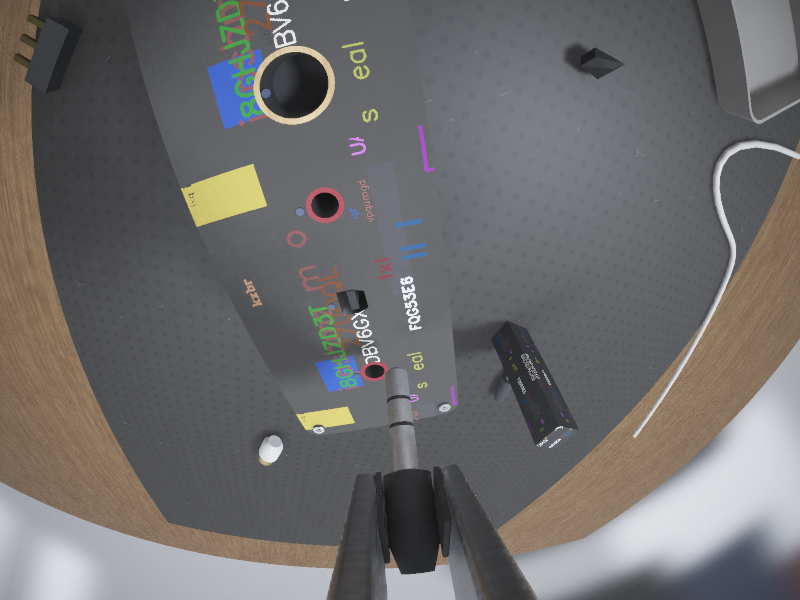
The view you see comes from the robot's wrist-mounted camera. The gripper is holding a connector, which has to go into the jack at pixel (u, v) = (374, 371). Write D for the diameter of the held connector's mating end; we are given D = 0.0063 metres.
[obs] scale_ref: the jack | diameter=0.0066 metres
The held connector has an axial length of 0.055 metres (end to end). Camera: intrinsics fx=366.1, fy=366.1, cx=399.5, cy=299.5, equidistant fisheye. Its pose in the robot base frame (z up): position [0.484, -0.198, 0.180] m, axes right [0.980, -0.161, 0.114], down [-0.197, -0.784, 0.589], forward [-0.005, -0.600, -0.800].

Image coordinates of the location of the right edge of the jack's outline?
[384, 370]
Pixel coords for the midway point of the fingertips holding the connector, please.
[408, 490]
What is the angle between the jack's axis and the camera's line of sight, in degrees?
47.4°
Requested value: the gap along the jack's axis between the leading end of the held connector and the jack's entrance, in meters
0.011 m
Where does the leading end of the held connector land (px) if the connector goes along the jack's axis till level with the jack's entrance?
[391, 344]
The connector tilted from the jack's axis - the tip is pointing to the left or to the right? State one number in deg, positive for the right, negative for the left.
+1.4
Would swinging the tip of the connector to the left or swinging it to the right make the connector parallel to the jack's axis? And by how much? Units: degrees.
left, 1.4°
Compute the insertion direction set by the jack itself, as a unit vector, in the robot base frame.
[0.00, 0.00, -1.00]
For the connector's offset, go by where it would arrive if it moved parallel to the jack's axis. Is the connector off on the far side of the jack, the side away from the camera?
No
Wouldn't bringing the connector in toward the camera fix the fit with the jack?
No
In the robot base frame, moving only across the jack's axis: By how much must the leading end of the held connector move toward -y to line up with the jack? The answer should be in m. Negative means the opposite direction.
+0.010
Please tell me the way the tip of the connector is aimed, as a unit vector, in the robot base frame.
[0.05, 0.24, -0.97]
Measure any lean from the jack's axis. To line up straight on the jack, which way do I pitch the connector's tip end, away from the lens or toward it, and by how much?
Away from the lens, 13.9°
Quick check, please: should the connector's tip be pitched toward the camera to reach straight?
No
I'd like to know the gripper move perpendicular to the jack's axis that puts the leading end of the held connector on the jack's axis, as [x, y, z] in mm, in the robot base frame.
[-7.5, -10.5, 0.0]
